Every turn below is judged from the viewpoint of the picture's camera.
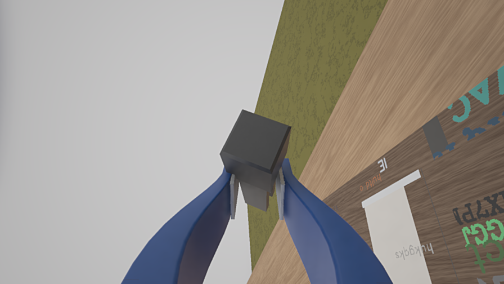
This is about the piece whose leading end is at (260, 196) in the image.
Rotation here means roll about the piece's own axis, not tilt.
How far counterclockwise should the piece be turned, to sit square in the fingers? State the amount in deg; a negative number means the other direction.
+23
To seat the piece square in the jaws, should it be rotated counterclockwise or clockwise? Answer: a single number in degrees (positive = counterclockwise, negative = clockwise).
+23
